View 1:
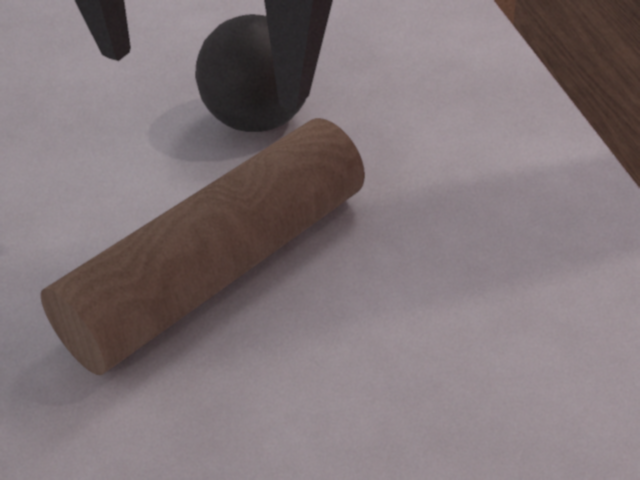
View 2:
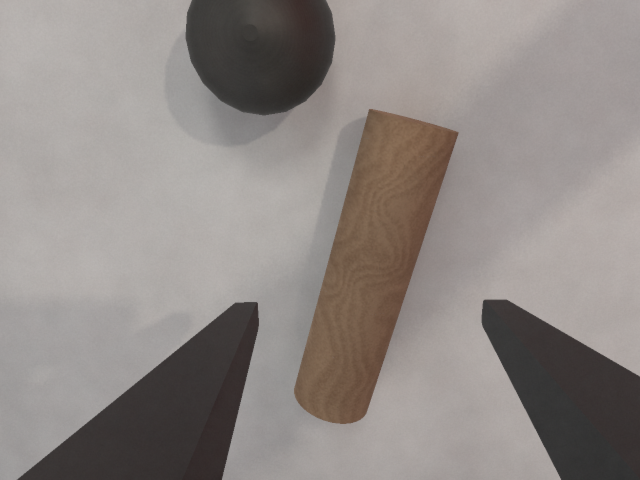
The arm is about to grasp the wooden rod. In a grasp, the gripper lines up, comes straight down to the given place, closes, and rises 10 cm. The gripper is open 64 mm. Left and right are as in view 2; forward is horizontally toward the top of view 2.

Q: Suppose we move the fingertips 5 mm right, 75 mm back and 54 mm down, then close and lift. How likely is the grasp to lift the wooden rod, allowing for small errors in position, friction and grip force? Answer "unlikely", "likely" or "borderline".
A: unlikely

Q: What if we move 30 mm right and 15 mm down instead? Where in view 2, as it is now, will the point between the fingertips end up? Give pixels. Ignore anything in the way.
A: (463, 291)

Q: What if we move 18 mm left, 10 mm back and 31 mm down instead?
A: (312, 297)

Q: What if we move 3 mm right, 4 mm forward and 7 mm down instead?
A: (380, 290)

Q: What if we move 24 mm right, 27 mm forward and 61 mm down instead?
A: (422, 178)

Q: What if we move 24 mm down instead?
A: (364, 279)

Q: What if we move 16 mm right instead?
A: (426, 312)
